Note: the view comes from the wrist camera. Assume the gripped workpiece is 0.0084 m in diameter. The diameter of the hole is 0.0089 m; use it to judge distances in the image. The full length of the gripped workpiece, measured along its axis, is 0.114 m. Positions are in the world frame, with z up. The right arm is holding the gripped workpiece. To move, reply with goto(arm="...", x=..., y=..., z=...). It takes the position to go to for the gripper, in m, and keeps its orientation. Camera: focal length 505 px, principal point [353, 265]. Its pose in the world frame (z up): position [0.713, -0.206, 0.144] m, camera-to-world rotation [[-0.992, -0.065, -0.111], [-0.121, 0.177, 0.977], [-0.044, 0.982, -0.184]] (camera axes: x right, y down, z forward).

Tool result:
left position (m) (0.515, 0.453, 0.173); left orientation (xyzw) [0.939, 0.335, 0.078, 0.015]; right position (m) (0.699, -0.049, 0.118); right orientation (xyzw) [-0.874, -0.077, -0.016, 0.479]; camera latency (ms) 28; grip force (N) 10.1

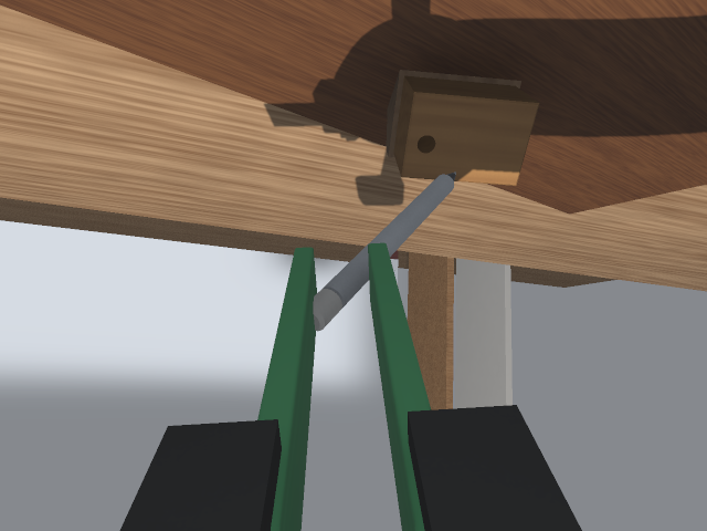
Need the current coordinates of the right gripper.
(0.699, -0.049, 0.118)

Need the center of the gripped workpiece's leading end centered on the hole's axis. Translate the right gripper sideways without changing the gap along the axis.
goto(arm="right", x=0.708, y=-0.051, z=0.116)
